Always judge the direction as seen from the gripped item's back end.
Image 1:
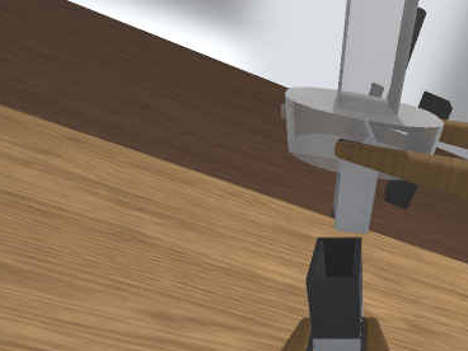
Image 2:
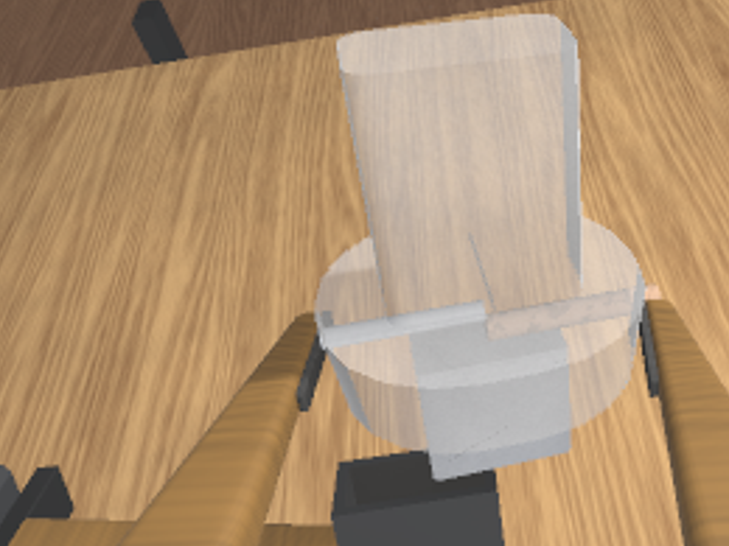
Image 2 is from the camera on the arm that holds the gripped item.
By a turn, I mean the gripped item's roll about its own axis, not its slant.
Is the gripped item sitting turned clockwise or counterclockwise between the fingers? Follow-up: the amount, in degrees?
counterclockwise, 13 degrees
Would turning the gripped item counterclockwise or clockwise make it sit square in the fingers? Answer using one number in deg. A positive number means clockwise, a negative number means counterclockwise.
13
